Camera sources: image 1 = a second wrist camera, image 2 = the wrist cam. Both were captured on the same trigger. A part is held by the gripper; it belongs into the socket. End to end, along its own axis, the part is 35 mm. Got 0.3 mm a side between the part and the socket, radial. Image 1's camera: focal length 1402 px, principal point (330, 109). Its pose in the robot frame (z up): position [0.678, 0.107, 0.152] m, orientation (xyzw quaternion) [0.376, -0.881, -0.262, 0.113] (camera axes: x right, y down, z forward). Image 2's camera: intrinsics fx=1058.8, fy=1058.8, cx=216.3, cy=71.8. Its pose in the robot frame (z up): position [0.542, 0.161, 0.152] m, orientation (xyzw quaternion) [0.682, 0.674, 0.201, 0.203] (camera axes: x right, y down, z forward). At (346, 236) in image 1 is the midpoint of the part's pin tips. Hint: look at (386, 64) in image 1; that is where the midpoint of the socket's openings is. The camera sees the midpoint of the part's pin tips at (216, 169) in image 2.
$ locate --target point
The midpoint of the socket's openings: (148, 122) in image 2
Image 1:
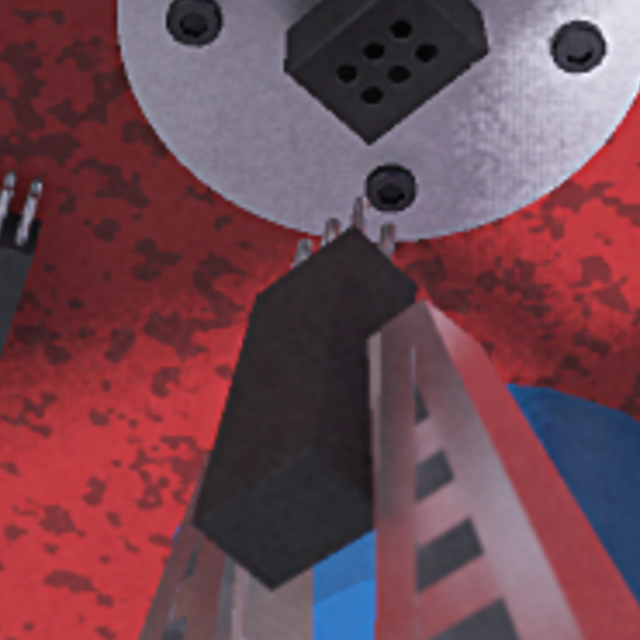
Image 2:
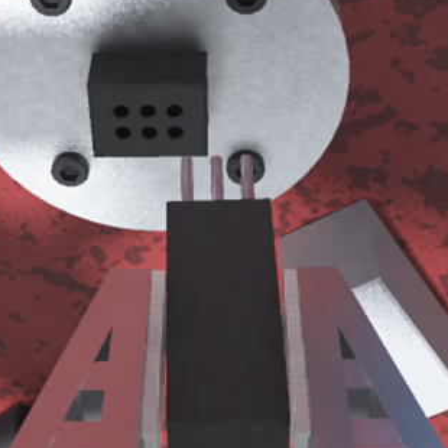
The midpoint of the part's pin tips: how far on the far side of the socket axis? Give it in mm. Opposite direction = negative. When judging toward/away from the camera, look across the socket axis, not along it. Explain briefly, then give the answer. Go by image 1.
Image 1: tip at (346, 236), socket at (386, 64)
Image 2: tip at (216, 169), socket at (148, 122)
Let g be the gap along the axis, d the offset away from image 1's camera, and s the offset to the right in image 1
s ≈ -4.3 mm
In image 1 it looks 15.2 mm out along the axis: 0.52 g + 0.85 d + 0.03 s = 15.2
In image 2 it looks 4.8 mm out along the axis: 0.59 g - 0.67 d - 0.45 s = 4.8
Solving: g = 14.9 mm, d = 8.9 mm
So: 8.9
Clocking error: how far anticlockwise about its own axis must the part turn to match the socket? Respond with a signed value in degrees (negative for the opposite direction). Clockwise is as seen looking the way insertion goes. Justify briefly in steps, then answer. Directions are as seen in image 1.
Across its tip, its midline runs from (329, 220) to (363, 252)
Matched to the socket, that would run from (329, 220) to (363, 252)
So it's rolled about 0°
So: 0
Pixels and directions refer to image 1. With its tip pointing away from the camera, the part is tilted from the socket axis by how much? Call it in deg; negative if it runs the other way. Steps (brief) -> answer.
If it were straight, the part would be seen about 38° from end-on
It's seen about 34° from end-on
Its back end leans 38 - 34 = 4° nearer to the camera, so its tip points further from the camera
So: 4
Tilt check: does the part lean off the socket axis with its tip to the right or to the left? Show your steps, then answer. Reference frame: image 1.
Tip at (346, 236)
30 mm back along its center line: (300, 469)
If it were straight, that would be at (351, 496)
The difference has a component of 49.2 px to the left
At about 14.0 px/mm, that's 49.2 / 14.0 = 3.5 mm
Its back end leans asin(3.5 / 30) = 7° that way, so its tip points to the right
So: Right
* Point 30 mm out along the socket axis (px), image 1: (400, 266)
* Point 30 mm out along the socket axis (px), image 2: (134, 284)
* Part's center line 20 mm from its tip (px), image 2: (222, 309)
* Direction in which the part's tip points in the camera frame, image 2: [-0.03, -0.66, 0.75]
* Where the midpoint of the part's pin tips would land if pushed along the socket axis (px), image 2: (216, 98)
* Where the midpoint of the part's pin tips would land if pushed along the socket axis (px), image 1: (345, 142)
